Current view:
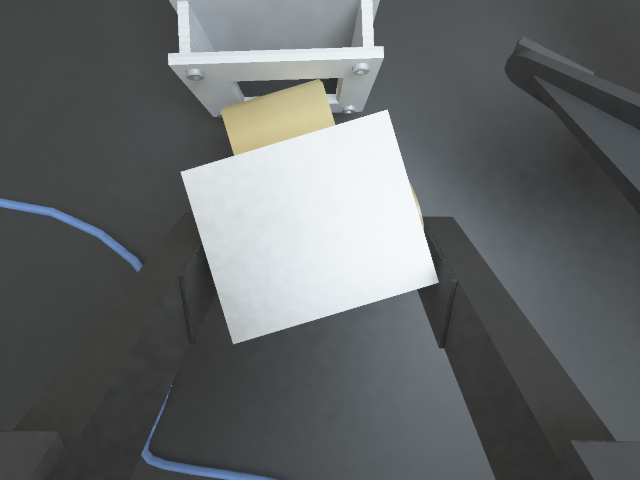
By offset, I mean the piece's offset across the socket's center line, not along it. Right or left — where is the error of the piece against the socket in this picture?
Left
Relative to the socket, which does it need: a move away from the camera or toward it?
away
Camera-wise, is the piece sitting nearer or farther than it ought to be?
nearer
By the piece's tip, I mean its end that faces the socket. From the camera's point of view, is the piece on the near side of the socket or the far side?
The near side.
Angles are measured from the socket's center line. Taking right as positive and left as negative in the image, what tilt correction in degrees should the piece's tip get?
14°
